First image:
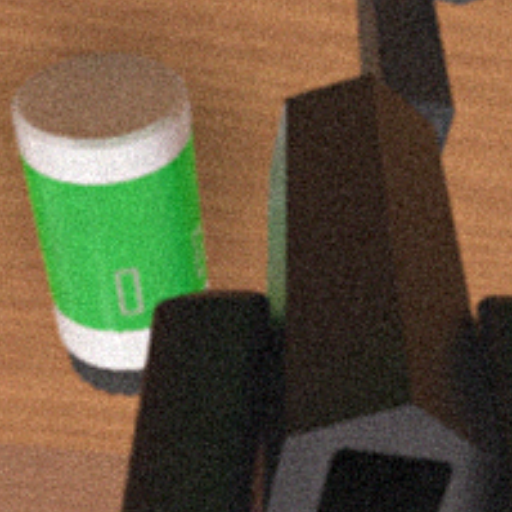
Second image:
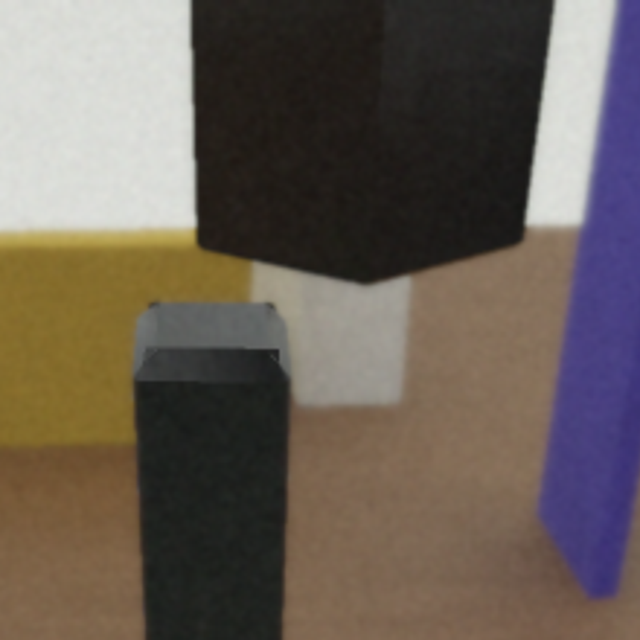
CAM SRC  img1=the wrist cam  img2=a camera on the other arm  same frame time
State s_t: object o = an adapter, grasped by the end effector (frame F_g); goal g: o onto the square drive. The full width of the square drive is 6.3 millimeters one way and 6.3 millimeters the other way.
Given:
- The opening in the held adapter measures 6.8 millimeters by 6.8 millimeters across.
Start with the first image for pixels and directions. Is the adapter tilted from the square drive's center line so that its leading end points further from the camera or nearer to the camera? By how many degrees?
further, 1°
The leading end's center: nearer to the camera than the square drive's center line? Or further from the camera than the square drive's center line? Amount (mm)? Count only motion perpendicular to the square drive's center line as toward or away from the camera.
nearer, 2 mm
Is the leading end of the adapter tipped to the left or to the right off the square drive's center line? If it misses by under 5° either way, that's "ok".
ok
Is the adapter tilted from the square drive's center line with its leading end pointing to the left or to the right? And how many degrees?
left, 1°
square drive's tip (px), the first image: (410, 139)
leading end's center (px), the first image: (351, 148)
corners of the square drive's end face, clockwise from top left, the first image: (388, 105), (449, 117), (432, 171), (373, 159)
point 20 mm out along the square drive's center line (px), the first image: (428, 282)
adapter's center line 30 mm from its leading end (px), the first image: (372, 393)
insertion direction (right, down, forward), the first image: [-0.06, -0.61, 0.79]
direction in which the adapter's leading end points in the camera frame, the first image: [-0.07, -0.59, 0.80]
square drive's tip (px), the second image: (211, 324)
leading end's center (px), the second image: (352, 214)
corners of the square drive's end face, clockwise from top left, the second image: (148, 298), (274, 299), (278, 352), (145, 352)
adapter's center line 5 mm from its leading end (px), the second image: (359, 69)
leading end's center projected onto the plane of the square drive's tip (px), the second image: (345, 331)
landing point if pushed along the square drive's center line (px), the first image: (349, 120)
